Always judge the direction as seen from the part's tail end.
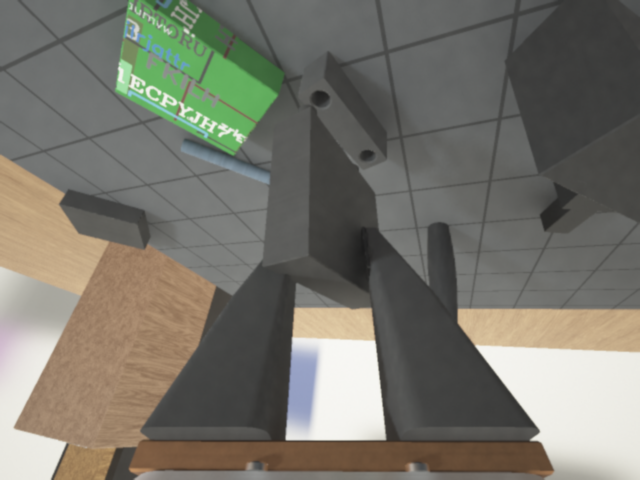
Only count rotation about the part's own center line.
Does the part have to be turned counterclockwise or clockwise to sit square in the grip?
Clockwise
